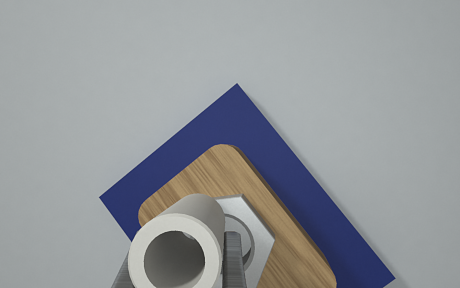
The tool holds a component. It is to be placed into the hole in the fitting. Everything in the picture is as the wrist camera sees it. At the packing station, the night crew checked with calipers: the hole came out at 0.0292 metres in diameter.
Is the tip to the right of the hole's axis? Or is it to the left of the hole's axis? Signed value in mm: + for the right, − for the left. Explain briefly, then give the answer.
Tip at [197, 221], hole at [221, 246]
Gap along the axis ≈ 4.5 mm
Pushed straight in, it lands at [199, 219]
Its miss has a component of 22.1 px to the left
Scale that way ≈ 1.96 px/mm
Offset = 22.1 / 1.96 = 11.3 mm
Final answer: -11.3

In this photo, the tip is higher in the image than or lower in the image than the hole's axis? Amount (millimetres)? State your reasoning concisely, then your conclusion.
Tip at [197, 221], hole at [221, 246]
Gap along the axis ≈ 4.5 mm
Pushed straight in, it lands at [199, 219]
Its miss has a component of 26.1 px toward the top of the picture
Scale that way ≈ 2.01 px/mm
Offset = 26.1 / 2.01 = 13.0 mm
Final answer: Higher, 13.0 mm

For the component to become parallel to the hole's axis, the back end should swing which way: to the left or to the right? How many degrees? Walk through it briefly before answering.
Tip at [197, 221]
50 mm back along its center line: [183, 246]
If it were straight, that would be at [165, 254]
The difference has a component of 17.6 px to the right
At about 2.84 px/mm, that's 17.6 / 2.84 = 6.2 mm
Its back end leans asin(6.2 / 50) = 7° that way, so its tip points to the left
Final answer: Left, 7°

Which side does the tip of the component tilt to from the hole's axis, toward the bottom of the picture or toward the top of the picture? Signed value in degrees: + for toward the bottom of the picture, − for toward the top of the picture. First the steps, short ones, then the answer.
Tip at [197, 221]
50 mm back along its center line: [183, 246]
If it were straight, that would be at [165, 254]
The difference has a component of 7.8 px toward the top of the picture
At about 2.95 px/mm, that's 7.8 / 2.95 = 2.6 mm
Its back end leans asin(2.6 / 50) = 3° that way, so its tip points toward the bottom of the picture
Final answer: 3

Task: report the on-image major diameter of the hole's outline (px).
59 px

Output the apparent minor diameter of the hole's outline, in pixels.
57 px

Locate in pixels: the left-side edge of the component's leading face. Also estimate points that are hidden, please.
[169, 221]

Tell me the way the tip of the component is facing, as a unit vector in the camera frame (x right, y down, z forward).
[0.01, 0.07, 1.00]
